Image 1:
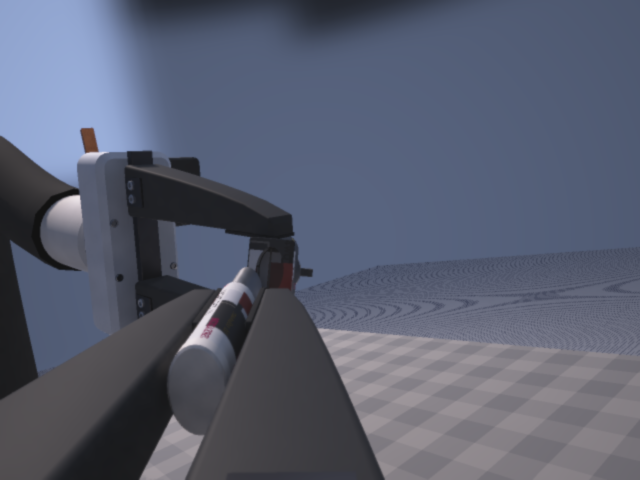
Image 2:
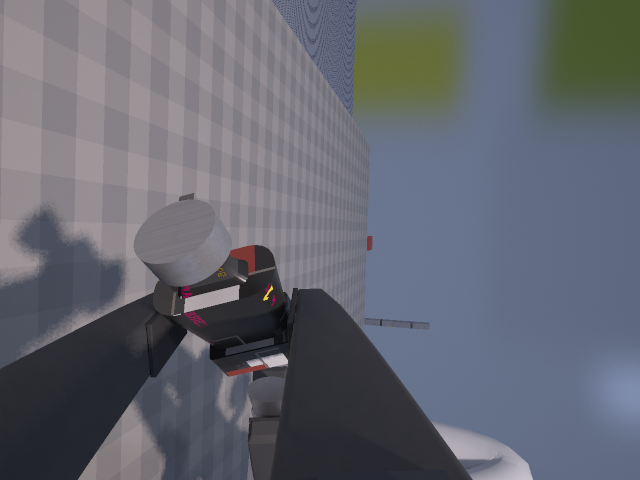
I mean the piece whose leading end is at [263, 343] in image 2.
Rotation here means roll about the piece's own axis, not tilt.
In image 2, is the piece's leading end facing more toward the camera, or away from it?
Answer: away

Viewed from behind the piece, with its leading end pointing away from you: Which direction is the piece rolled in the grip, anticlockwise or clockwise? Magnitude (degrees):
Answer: anticlockwise, 5 deg
